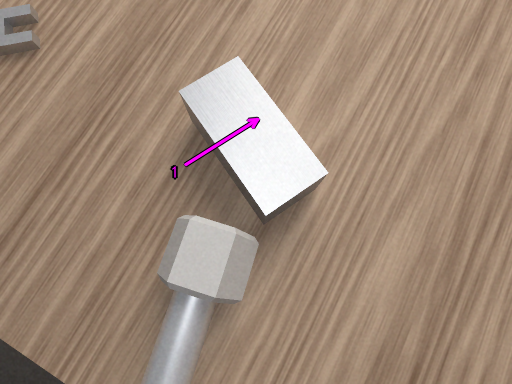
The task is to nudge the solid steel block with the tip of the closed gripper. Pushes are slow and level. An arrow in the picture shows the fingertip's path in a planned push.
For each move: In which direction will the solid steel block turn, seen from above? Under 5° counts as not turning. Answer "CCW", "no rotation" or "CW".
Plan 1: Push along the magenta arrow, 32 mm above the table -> CW
